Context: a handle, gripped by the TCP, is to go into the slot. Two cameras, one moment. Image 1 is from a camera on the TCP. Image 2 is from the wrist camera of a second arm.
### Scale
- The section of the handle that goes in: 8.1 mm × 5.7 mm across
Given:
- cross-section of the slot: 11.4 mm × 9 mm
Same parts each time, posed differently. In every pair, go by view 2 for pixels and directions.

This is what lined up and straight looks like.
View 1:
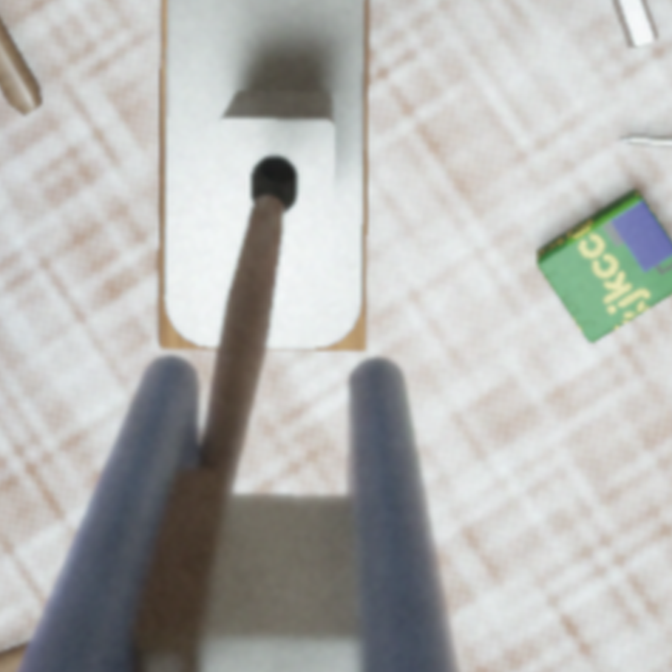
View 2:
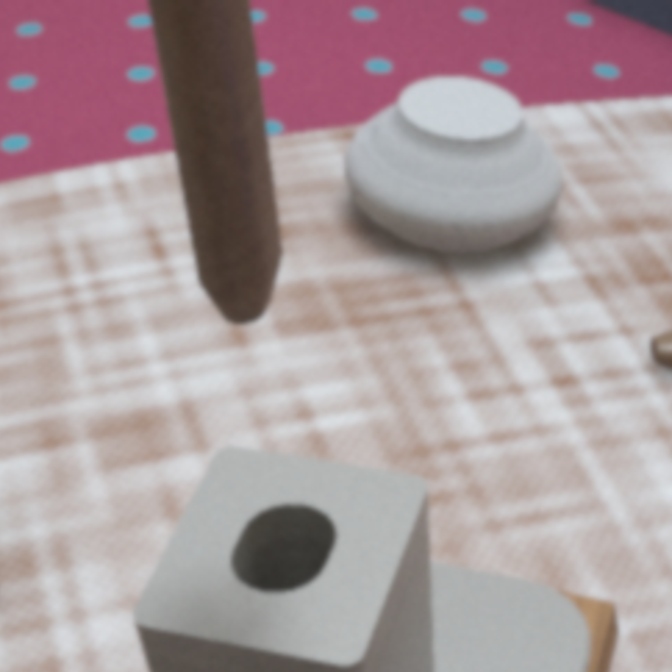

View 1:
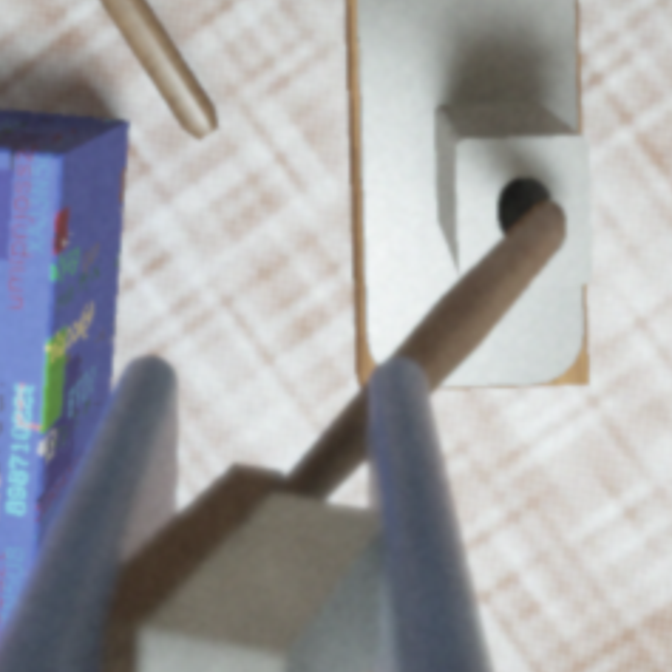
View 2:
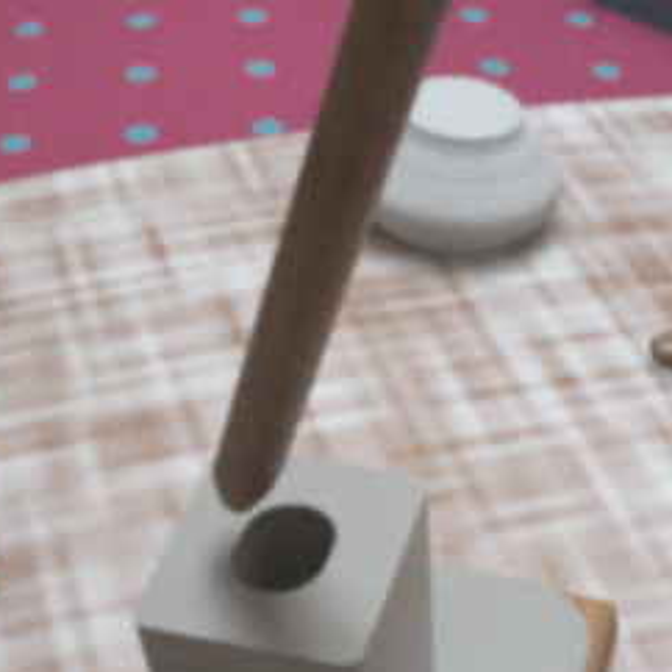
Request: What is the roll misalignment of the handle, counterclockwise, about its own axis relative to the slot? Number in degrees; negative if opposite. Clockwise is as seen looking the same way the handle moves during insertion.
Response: -2.2
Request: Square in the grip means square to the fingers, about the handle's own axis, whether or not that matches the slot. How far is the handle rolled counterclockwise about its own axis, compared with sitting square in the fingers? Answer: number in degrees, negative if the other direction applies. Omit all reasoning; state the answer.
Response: +0.1
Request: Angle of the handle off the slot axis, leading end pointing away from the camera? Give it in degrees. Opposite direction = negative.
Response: +9.2
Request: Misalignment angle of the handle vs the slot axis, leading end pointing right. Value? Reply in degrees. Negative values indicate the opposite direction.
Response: -17.5
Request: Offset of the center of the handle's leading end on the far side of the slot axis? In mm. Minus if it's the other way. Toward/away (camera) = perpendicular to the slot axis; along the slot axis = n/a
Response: +2.0
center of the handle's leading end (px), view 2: (240, 493)
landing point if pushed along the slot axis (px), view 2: (248, 537)

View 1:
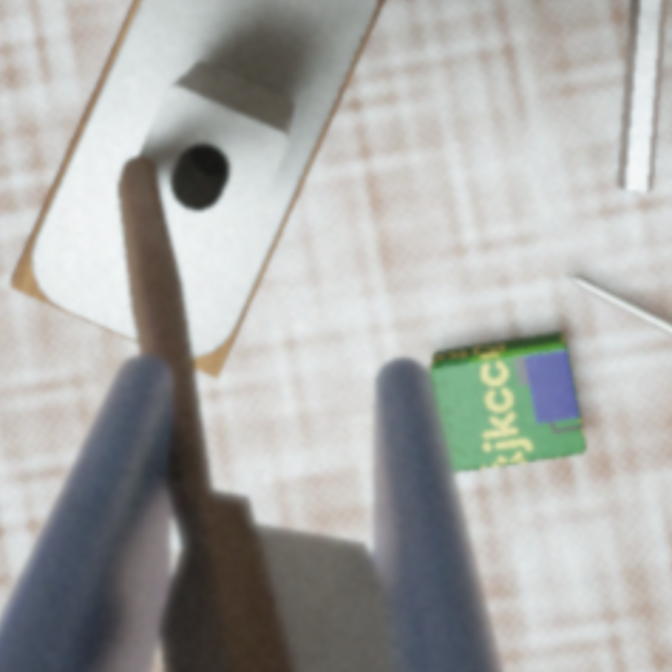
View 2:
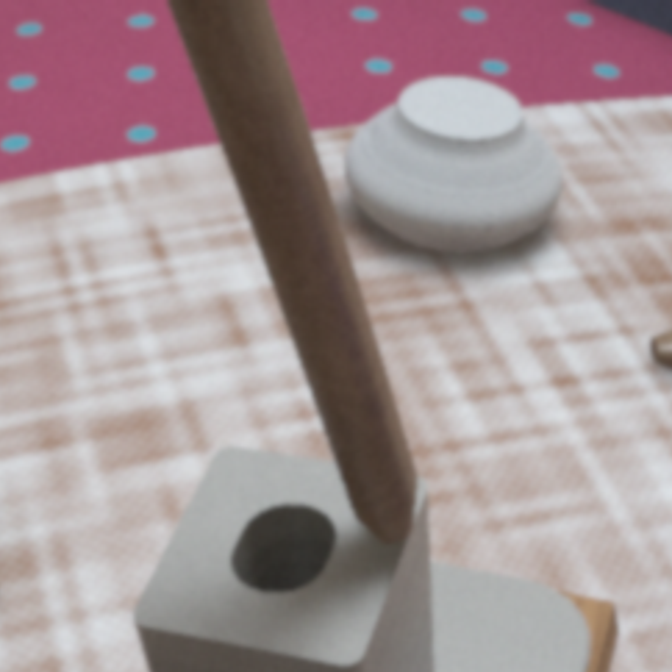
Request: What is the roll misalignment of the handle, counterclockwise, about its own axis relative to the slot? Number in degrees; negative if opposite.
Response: +8.9
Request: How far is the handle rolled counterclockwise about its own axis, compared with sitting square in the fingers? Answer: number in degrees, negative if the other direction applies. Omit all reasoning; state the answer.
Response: -14.8
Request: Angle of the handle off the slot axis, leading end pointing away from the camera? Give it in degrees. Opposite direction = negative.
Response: -3.8
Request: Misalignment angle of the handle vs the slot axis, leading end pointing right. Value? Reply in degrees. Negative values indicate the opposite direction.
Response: +10.2
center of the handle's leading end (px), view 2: (395, 525)
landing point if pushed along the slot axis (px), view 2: (396, 539)

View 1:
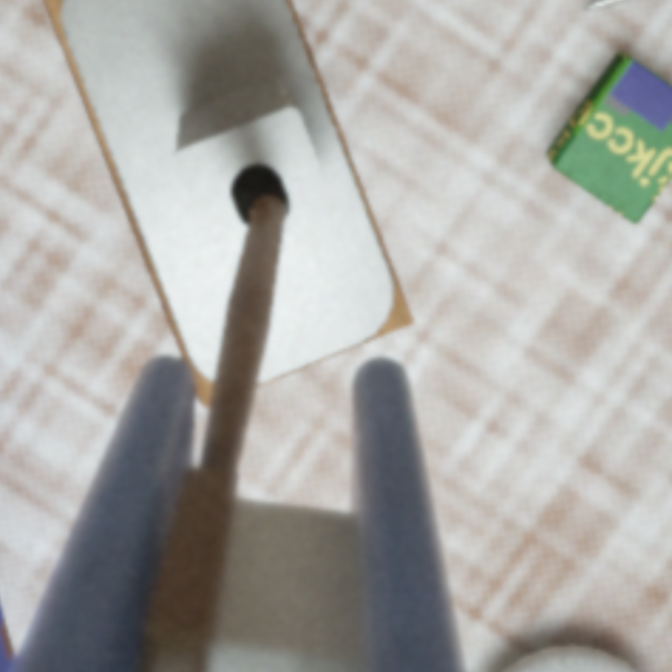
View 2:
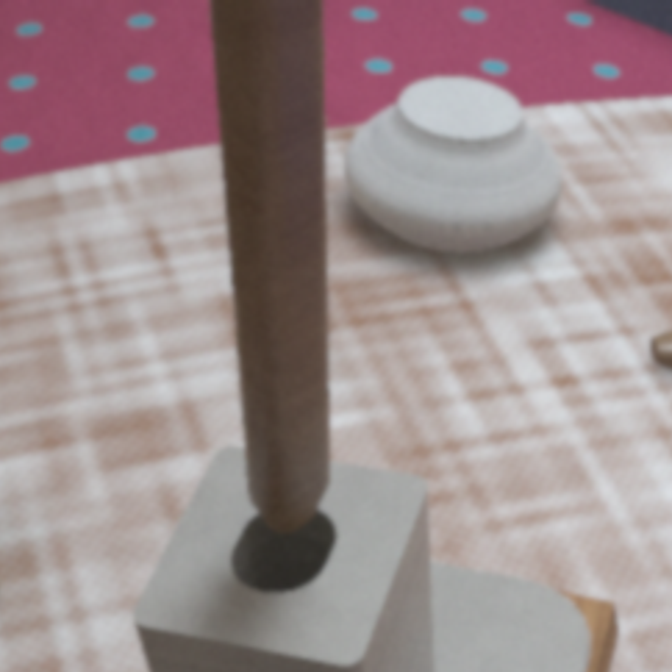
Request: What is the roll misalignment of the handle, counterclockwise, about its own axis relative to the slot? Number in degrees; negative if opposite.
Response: -28.3
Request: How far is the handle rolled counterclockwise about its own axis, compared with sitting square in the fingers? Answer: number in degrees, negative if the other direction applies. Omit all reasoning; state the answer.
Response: -7.0
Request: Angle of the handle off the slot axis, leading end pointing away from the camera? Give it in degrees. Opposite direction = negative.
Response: +4.0
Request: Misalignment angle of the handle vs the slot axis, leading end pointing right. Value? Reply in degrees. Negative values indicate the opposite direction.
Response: -3.6
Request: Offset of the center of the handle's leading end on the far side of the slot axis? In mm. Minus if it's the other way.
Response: +2.8
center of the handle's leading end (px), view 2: (290, 514)
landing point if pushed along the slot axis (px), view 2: (292, 523)

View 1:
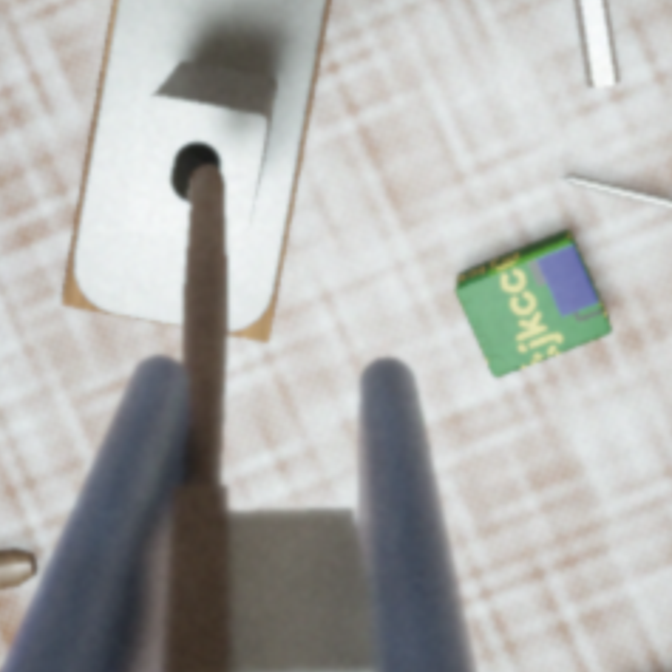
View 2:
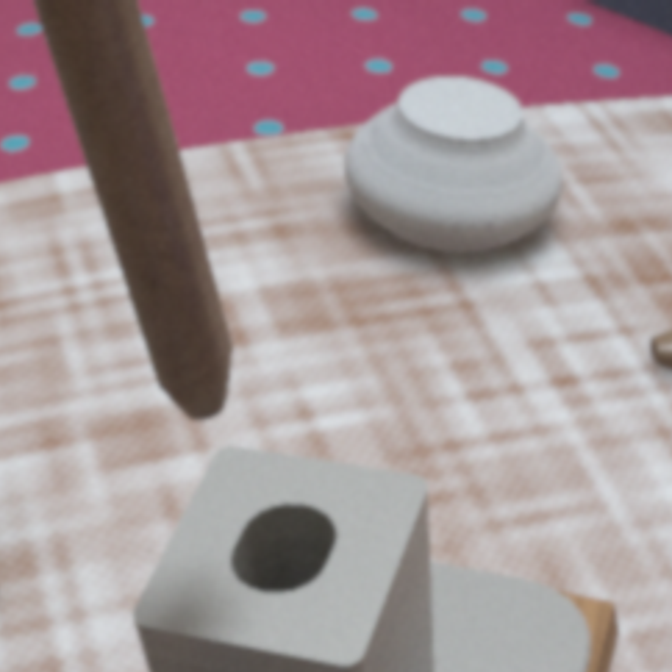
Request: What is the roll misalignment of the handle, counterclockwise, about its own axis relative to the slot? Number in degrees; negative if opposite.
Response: +9.8
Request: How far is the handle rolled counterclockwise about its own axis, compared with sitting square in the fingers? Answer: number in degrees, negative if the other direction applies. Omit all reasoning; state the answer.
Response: 0.0
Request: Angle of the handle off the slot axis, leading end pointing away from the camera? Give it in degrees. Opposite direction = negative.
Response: -1.8
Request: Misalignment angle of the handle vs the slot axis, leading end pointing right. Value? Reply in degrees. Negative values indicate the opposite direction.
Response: +4.6
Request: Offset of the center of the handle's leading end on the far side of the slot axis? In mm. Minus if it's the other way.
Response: -1.1
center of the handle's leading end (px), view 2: (206, 401)
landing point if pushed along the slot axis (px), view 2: (237, 563)

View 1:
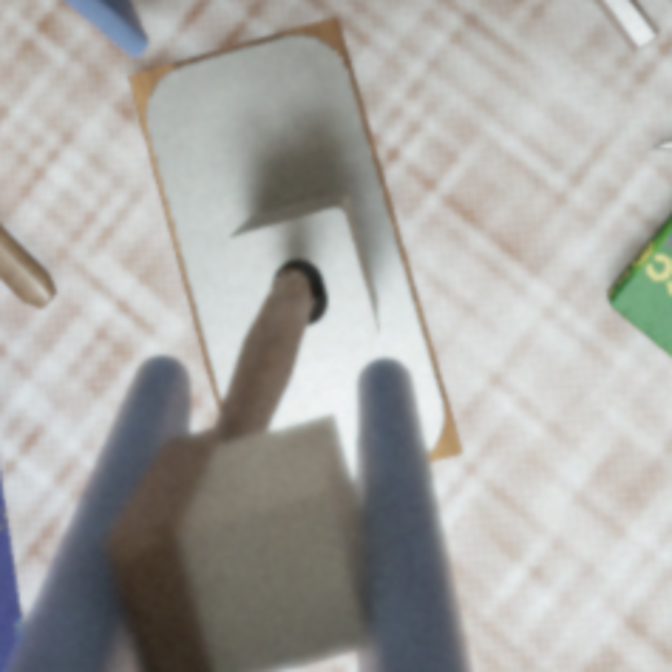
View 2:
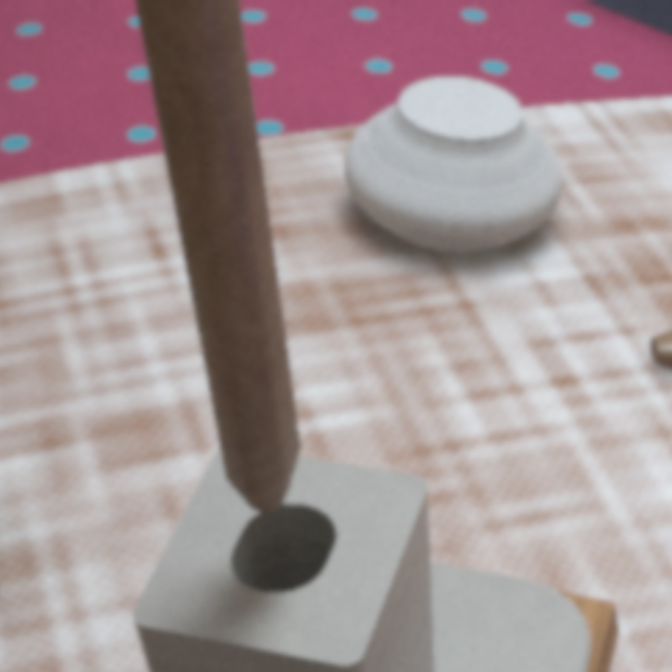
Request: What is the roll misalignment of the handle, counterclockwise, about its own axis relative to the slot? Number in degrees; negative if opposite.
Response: 0.0
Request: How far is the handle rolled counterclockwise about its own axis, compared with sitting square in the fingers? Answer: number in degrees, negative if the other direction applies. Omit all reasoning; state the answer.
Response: +16.5
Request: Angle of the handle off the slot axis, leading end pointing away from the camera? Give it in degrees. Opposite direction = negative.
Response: -0.1
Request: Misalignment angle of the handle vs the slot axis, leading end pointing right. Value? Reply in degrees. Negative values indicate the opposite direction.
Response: +0.2
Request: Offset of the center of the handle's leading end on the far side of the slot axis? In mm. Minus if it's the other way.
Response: -1.5
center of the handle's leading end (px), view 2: (268, 492)
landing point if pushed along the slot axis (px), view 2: (279, 559)
